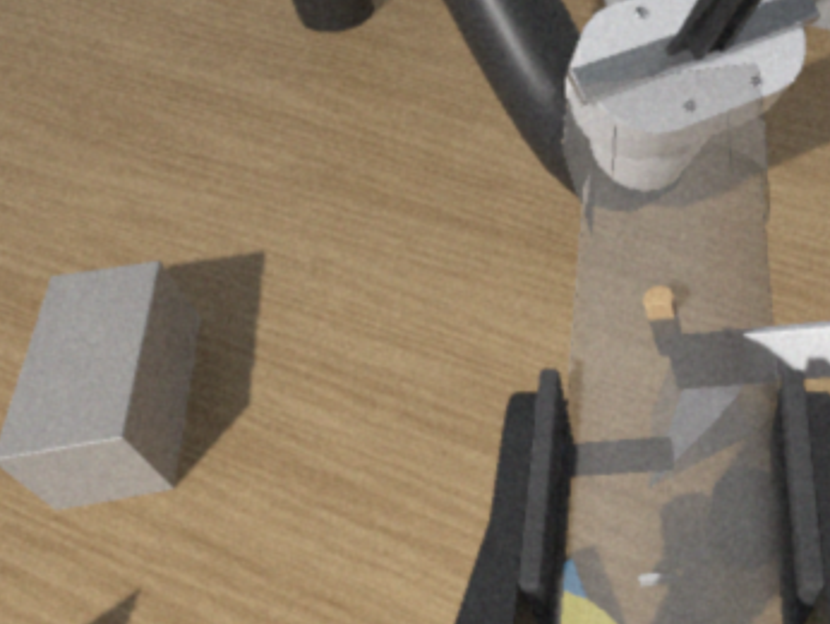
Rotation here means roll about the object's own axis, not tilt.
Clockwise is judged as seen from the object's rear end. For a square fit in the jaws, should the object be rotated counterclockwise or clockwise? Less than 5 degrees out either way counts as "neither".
clockwise

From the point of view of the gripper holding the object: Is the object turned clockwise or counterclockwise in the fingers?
counterclockwise
